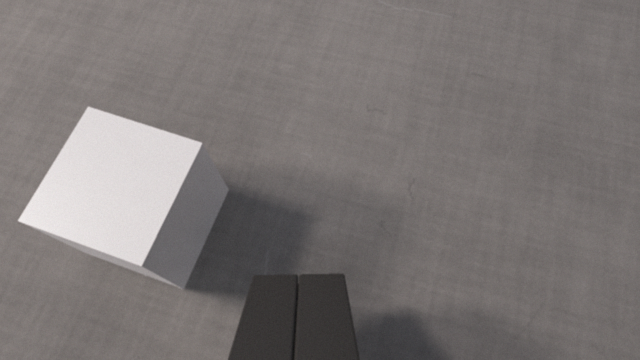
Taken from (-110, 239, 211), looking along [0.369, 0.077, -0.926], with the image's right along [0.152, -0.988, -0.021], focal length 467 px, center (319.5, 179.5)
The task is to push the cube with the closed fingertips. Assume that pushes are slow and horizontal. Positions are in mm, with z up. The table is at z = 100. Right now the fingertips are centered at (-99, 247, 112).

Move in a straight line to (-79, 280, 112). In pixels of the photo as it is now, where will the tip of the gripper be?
(174, 197)

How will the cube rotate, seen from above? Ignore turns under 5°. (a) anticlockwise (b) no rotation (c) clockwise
a
